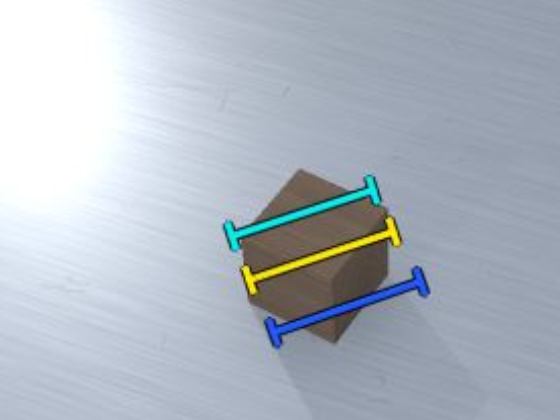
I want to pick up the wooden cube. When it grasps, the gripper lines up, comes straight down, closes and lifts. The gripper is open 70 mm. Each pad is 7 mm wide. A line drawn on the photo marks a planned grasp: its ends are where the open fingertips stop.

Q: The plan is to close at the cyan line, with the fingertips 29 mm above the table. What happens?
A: It slips out as the fingers close.
